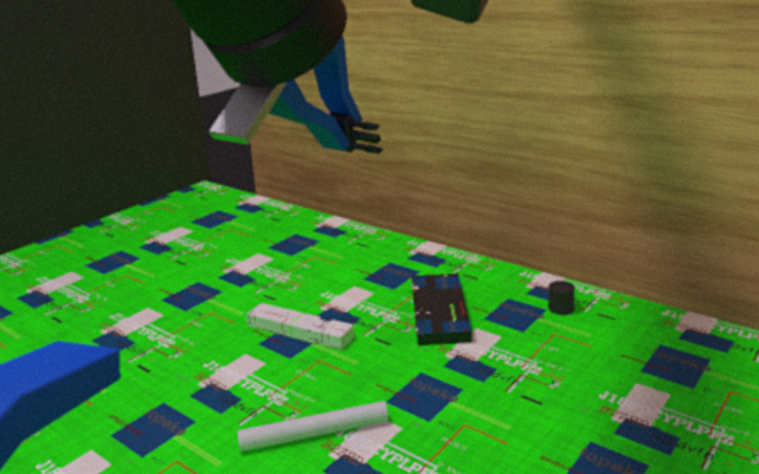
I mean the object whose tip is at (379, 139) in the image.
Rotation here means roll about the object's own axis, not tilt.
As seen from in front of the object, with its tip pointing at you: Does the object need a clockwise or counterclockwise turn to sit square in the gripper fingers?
Counterclockwise

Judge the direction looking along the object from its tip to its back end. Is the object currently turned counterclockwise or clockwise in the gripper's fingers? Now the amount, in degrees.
Clockwise, 22°

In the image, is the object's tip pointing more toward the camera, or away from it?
Toward

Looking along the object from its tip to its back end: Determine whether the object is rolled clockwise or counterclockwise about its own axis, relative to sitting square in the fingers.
Clockwise

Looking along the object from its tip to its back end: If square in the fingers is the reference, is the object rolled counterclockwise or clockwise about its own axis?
Clockwise
